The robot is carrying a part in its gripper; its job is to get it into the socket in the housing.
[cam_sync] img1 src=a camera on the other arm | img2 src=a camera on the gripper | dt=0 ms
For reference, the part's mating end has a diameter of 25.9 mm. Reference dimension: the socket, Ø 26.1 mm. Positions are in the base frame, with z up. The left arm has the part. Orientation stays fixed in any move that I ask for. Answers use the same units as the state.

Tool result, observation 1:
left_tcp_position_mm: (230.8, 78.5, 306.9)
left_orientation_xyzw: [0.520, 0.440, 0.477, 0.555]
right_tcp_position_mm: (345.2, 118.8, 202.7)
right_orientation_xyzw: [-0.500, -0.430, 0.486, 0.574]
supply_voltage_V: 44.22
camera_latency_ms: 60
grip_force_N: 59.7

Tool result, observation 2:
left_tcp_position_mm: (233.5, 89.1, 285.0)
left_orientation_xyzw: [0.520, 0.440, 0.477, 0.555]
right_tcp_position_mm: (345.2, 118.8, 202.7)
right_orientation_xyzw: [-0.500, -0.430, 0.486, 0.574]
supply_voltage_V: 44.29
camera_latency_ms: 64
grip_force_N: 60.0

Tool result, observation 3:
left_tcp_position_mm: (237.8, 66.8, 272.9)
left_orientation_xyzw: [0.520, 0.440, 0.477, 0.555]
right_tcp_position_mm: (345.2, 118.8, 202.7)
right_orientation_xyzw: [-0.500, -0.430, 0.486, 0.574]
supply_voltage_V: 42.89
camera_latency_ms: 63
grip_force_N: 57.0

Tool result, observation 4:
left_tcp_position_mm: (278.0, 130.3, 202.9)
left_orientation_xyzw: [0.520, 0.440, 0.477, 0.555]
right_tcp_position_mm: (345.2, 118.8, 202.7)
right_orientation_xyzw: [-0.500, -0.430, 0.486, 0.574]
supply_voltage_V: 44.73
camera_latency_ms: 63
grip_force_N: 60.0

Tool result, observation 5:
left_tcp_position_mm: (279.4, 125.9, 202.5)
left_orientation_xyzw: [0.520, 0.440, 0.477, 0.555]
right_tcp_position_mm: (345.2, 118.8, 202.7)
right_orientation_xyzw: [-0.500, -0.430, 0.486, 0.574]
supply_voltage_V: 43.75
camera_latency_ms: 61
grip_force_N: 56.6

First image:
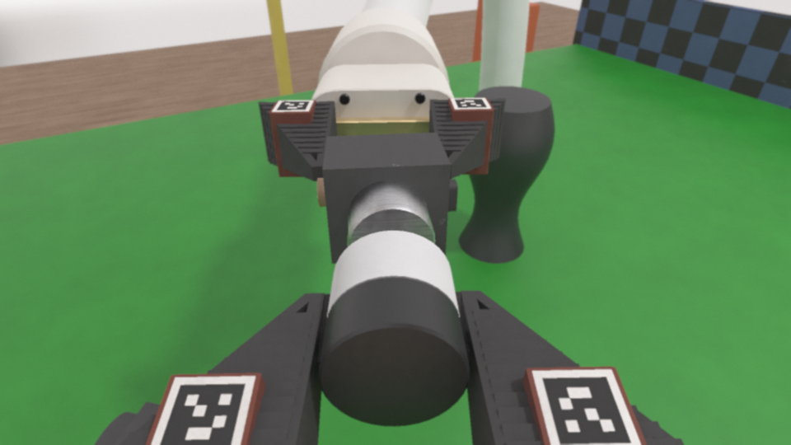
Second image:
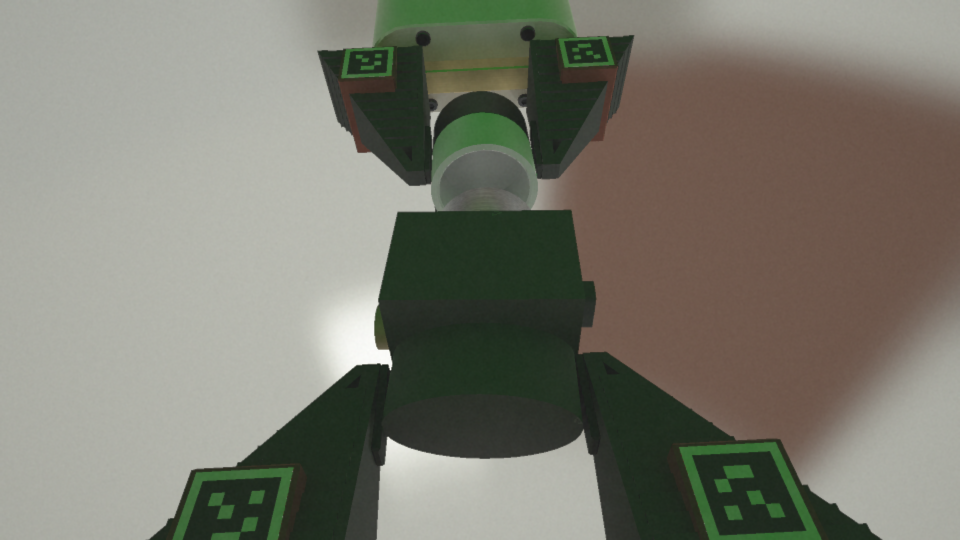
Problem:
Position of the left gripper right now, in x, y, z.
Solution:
(279.4, 125.9, 202.5)
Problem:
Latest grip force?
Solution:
56.6 N
